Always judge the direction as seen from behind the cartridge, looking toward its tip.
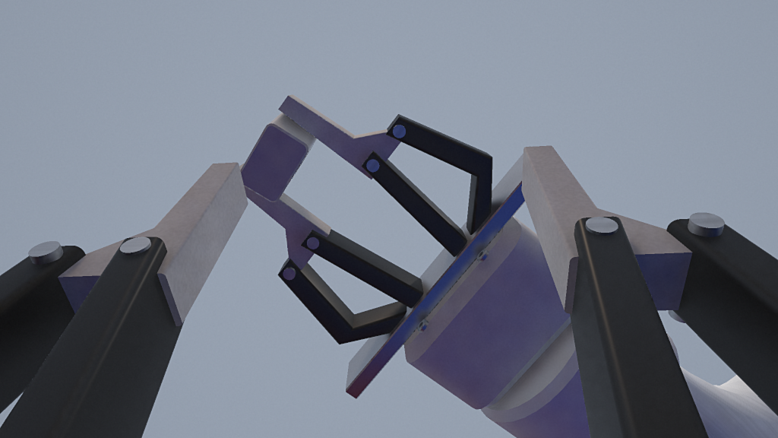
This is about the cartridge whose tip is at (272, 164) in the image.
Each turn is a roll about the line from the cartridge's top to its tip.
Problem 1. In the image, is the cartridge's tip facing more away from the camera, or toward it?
toward
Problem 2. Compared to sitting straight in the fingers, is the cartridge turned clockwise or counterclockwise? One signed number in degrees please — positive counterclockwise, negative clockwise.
-4.6
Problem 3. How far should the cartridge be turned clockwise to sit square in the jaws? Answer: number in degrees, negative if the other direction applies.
-4.6
